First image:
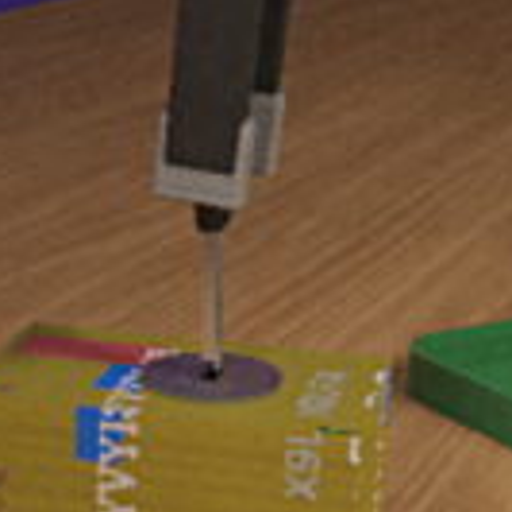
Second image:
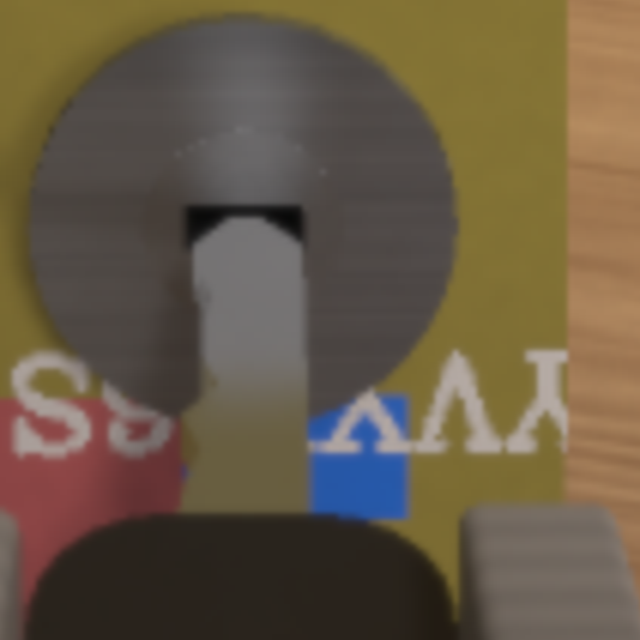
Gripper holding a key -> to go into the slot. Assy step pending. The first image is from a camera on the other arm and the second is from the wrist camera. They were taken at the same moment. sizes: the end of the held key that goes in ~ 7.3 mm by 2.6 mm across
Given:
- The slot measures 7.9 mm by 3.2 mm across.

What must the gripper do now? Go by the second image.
It's lined up and straight, so push it straight in.
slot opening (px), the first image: (211, 374)
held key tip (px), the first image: (211, 369)
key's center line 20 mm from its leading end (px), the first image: (214, 269)
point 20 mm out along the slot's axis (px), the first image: (214, 275)
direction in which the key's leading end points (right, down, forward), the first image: [-0.02, 0.95, 0.31]
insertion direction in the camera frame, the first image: [-0.02, 0.95, 0.32]
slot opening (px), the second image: (243, 227)
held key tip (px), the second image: (245, 237)
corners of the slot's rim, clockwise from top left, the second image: (182, 204), (303, 203), (303, 250), (183, 251)
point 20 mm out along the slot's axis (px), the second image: (244, 423)
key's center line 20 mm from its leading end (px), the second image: (243, 439)
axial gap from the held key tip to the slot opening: 1.2 mm
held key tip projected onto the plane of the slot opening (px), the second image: (245, 227)
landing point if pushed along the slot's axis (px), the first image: (211, 374)

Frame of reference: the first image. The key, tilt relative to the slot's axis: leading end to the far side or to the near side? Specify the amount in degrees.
near side, 0.7°
